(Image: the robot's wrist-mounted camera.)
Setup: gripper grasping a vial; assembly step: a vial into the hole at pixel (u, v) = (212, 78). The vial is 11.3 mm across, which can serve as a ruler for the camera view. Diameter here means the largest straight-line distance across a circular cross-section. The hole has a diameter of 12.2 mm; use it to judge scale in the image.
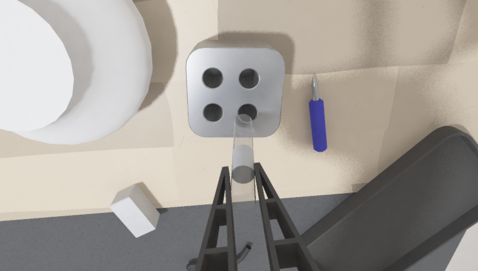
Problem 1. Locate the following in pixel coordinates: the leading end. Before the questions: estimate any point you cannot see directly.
(243, 121)
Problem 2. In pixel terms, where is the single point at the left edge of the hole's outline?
(202, 79)
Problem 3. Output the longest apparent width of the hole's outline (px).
20
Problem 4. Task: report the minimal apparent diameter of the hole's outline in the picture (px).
20
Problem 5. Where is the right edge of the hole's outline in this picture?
(222, 77)
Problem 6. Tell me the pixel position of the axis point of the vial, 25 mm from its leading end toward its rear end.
(243, 142)
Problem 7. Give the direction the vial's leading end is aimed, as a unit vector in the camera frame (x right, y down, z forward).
[0.01, -0.53, 0.85]
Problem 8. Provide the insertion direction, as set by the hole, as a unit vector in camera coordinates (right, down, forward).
[-0.06, -0.40, 0.91]
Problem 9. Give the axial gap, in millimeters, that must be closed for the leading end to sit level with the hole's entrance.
Can't tell exactly when looking along the axis: roughly 0 to 5 mm. A side view would help.
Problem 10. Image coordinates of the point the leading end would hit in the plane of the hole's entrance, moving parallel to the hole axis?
(243, 120)
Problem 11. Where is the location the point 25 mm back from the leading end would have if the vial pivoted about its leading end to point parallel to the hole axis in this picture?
(246, 137)
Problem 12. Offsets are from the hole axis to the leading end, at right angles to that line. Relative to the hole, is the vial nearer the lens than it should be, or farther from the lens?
Farther
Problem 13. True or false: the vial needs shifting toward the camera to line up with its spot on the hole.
True
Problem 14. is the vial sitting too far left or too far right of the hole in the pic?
too far right
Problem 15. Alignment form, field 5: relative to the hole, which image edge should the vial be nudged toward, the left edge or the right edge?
Left edge
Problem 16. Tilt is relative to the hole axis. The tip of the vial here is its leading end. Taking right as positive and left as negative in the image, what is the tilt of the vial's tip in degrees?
4°
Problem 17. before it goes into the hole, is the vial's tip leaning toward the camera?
yes
